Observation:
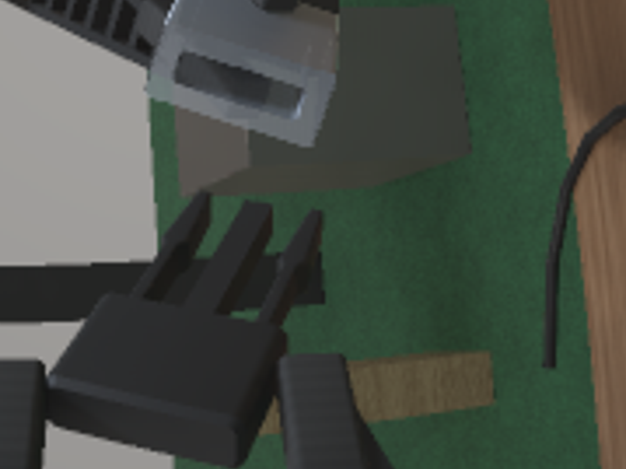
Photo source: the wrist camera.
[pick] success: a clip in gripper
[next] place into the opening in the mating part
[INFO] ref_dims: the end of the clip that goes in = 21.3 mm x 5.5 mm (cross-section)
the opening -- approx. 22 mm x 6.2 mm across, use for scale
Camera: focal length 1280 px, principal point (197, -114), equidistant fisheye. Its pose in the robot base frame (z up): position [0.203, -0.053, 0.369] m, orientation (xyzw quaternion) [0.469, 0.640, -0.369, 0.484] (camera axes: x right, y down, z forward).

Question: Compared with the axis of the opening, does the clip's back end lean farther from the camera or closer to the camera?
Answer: Farther
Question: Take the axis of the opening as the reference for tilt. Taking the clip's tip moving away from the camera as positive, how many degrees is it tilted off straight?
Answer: -6°
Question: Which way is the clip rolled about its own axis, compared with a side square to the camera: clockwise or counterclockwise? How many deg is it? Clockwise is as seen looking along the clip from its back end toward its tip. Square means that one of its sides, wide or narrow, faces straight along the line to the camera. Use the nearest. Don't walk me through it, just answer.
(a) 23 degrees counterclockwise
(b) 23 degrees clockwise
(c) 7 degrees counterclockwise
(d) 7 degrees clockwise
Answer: a
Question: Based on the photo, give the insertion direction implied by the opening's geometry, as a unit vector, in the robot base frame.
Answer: [0.03, -0.93, -0.36]
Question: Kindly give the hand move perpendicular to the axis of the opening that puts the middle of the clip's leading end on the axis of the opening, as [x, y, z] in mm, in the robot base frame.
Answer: [-8.3, -2.6, 6.0]
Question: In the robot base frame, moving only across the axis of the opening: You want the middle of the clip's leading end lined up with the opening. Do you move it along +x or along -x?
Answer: -x
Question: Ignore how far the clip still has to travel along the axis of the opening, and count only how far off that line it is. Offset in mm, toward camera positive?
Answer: -7.9 mm
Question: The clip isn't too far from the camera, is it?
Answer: Yes, it is.
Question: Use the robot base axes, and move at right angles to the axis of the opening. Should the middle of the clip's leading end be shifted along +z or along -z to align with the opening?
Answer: +z
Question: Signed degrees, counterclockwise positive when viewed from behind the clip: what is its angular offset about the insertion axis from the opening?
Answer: +16
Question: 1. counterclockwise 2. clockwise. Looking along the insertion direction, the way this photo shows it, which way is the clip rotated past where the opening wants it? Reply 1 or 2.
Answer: 1
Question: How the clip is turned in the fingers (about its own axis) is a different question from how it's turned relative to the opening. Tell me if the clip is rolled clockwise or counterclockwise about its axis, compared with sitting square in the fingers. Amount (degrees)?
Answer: 0 degrees
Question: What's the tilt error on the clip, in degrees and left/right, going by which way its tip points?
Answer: 11° right
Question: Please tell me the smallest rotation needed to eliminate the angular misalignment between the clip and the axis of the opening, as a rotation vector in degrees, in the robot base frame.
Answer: [-11, -2, 5]
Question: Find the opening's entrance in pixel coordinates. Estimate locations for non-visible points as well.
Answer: (239, 85)
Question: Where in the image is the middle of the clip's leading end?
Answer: (259, 216)
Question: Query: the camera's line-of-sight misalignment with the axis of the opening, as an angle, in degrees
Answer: 23
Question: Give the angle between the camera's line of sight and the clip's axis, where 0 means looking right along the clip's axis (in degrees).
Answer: 35
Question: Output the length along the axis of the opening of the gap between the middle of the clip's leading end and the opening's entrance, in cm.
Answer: 2.88
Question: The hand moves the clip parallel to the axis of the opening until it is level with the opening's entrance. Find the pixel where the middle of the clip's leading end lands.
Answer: (272, 136)
